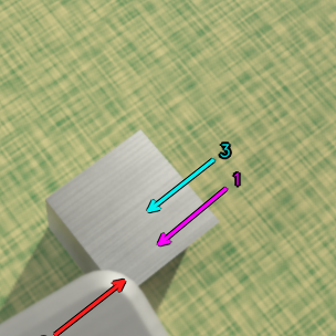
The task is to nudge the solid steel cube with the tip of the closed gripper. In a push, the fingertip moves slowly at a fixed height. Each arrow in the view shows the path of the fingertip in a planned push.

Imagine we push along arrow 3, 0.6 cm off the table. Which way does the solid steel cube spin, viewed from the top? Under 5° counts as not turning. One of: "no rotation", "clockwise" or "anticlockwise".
no rotation
